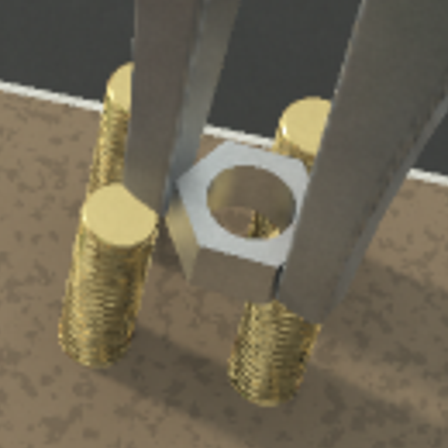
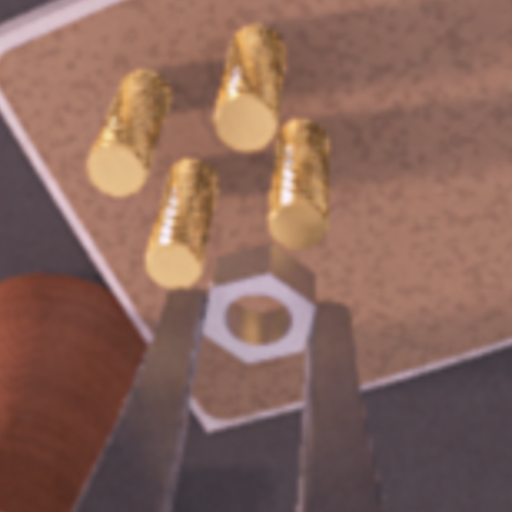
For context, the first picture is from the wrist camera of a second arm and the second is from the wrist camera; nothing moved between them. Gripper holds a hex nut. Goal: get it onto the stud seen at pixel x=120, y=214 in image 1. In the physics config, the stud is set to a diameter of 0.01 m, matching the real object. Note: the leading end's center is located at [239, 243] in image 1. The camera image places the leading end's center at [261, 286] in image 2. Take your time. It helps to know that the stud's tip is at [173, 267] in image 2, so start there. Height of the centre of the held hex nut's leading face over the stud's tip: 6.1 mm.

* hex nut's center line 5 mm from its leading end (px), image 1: [246, 219]
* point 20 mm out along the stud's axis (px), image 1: [141, 116]
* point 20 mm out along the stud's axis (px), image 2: [155, 345]
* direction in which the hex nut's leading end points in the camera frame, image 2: [0.11, -0.41, 0.91]
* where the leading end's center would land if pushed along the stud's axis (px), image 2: [264, 263]
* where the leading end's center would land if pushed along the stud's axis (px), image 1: [231, 271]
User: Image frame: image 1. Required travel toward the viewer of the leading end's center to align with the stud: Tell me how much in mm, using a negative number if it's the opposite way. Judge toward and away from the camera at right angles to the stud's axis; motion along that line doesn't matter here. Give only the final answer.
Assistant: -4.0
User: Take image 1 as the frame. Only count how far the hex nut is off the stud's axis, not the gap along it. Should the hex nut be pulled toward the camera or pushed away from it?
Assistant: pushed
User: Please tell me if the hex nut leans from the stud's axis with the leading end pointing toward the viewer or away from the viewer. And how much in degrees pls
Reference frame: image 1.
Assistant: 0°
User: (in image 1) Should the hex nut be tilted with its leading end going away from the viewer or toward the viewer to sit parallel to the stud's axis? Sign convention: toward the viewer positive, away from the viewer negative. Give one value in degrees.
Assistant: 0
